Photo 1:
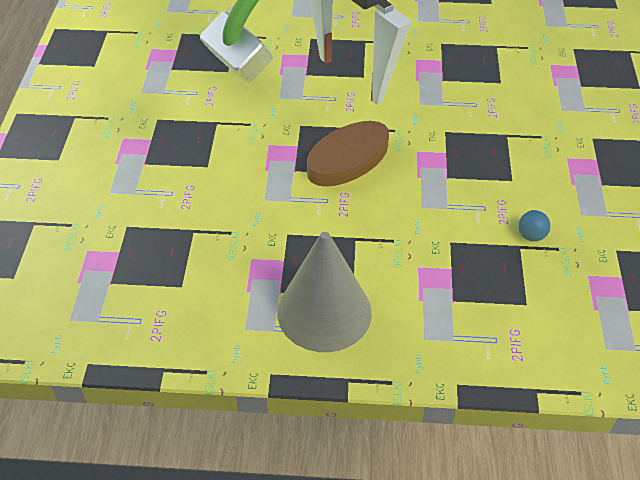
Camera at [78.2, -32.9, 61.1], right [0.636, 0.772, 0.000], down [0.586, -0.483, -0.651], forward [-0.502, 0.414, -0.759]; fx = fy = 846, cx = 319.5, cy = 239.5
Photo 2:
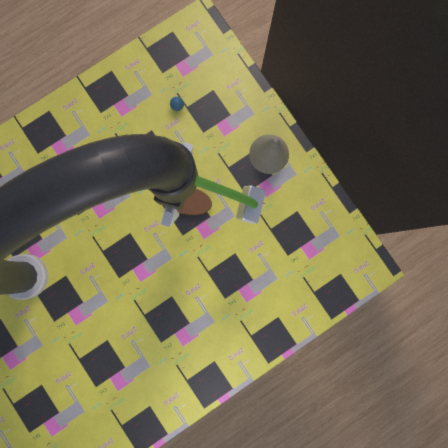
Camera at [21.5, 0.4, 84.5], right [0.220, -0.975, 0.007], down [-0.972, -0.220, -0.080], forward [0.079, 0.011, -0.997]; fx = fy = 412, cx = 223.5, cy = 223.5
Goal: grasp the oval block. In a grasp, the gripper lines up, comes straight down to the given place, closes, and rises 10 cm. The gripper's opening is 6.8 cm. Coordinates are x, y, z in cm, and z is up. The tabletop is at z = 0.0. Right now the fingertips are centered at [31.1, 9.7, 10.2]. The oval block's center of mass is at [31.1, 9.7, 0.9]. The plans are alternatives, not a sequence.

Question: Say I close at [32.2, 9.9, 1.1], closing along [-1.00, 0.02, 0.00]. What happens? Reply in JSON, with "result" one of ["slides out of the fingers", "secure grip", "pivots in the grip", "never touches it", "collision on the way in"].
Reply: {"result": "collision on the way in"}

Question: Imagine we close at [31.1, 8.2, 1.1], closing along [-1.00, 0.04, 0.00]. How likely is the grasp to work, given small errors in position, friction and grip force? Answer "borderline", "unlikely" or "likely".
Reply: likely

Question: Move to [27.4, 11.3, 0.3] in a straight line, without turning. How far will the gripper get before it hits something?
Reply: About 9.2 cm
